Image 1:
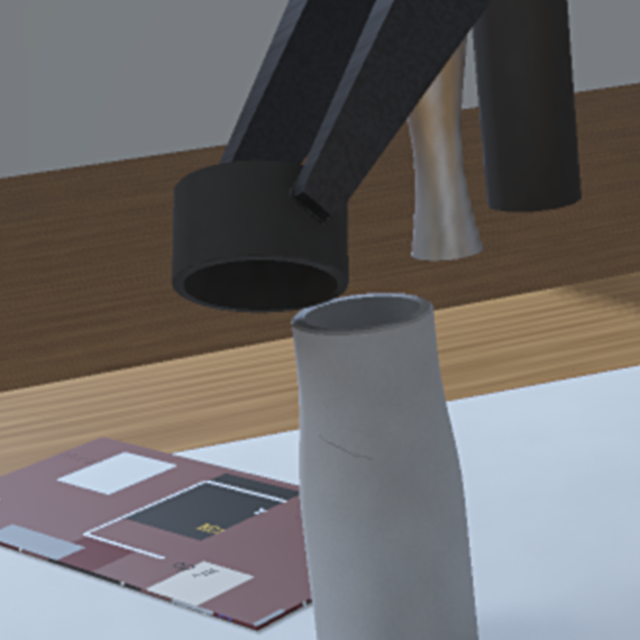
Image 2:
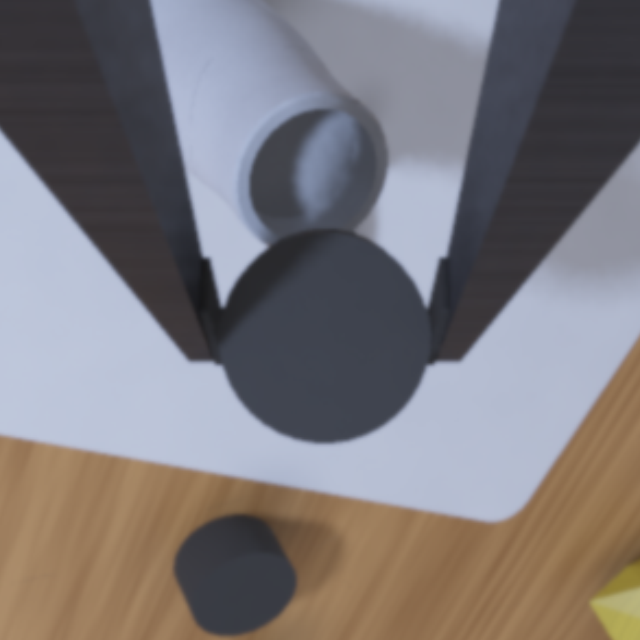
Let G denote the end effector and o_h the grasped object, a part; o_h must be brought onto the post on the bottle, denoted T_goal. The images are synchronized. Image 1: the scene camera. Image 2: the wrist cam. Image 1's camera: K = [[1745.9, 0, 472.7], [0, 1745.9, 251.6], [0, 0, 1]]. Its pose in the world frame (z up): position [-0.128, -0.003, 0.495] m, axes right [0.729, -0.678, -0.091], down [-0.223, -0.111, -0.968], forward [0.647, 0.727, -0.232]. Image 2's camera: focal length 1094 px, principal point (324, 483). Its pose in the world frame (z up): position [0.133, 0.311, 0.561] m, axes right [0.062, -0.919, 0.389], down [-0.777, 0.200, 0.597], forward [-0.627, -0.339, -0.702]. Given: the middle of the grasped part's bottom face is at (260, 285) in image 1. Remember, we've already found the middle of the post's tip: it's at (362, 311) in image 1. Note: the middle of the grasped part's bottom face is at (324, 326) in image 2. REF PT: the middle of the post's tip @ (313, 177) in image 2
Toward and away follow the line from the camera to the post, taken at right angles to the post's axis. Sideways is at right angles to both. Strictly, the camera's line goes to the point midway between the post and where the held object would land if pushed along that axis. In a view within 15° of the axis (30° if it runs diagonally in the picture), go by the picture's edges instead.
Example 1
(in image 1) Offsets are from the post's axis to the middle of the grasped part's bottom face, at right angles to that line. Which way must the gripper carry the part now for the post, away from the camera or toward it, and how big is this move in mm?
Away from the camera, 11.6 mm.
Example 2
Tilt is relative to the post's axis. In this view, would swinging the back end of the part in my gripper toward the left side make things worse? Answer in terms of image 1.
No
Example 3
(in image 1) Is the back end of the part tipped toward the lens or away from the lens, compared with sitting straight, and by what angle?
Away from the lens, 33°
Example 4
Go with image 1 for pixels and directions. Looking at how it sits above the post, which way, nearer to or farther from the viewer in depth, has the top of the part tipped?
Away from the viewer
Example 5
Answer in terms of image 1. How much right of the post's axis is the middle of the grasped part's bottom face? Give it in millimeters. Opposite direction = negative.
-17.6
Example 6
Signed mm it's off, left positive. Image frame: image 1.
17.6 mm
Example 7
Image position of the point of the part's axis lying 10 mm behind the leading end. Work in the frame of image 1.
(260, 232)
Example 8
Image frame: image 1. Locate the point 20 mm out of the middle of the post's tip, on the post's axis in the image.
(350, 206)
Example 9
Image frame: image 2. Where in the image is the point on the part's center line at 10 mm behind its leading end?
(324, 334)
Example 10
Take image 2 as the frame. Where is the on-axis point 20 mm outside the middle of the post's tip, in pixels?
(367, 232)
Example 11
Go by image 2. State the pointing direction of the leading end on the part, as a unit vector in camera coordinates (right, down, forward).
[0.00, -0.26, 0.97]
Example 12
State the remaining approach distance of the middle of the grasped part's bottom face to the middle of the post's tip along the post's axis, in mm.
10.0 mm
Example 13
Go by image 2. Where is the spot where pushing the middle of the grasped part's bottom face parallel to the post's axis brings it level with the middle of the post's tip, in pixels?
(301, 296)
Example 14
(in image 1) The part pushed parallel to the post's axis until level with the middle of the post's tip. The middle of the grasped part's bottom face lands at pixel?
(267, 340)
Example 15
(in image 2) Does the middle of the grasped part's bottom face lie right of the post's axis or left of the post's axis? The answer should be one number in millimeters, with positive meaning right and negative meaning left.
-14.0
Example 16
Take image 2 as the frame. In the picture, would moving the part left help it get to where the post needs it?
No
